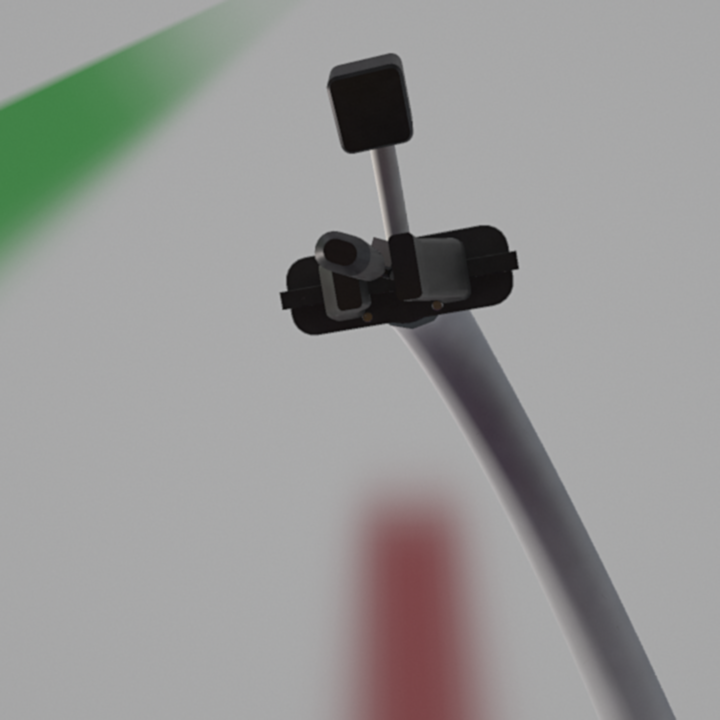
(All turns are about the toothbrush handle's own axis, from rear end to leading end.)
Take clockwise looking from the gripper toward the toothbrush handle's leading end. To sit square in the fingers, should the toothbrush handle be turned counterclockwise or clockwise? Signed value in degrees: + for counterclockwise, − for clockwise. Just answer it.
-25.7

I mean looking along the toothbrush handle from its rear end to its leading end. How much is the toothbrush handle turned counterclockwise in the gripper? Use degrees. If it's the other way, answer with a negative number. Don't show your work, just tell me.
+25.7

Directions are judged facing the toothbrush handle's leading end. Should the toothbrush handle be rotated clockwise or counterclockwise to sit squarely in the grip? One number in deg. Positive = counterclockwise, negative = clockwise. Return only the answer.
+25.7

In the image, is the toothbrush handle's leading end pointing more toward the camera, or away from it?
toward
